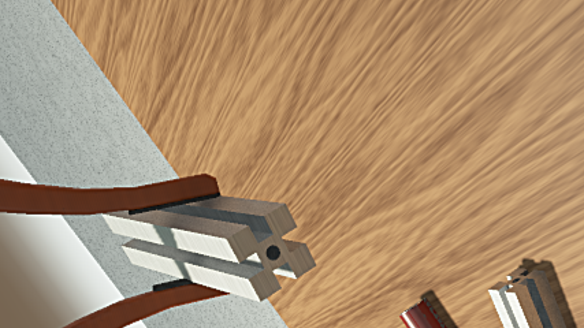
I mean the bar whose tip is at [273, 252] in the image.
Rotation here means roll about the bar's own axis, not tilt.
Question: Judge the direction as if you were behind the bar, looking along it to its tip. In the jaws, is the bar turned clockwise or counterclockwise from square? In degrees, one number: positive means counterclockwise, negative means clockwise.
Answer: -14
